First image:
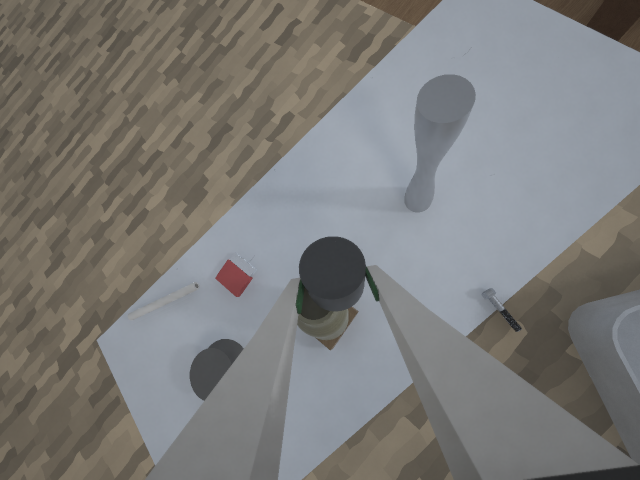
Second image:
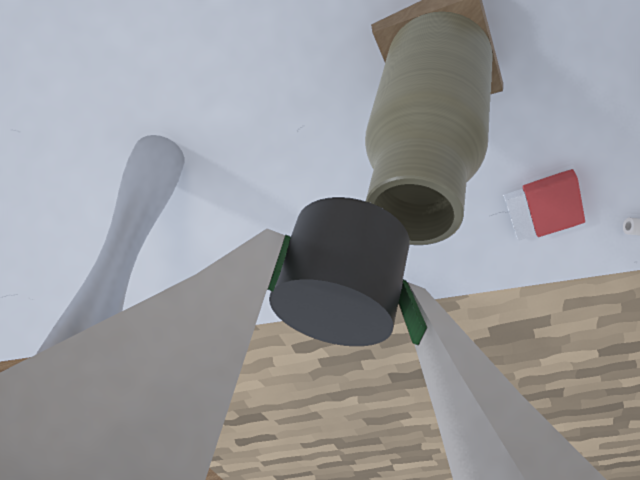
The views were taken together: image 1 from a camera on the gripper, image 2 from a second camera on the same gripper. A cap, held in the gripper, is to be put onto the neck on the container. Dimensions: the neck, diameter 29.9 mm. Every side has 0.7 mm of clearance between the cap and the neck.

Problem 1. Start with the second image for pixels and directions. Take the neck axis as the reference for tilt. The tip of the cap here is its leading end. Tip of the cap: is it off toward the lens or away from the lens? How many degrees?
Toward the lens, 4°
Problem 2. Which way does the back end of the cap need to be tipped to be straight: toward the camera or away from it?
The back end needs to be tipped toward the camera.
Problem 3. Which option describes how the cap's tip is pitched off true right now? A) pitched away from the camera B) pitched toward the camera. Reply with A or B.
B
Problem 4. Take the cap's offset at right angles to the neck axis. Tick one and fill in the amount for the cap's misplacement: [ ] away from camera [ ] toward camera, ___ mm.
Away from camera, 2 mm
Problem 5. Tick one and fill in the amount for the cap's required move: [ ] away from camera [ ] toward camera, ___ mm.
Toward camera, 2 mm
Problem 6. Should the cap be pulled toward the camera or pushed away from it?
pulled
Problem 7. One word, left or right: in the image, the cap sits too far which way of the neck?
left
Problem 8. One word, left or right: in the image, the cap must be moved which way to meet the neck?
right
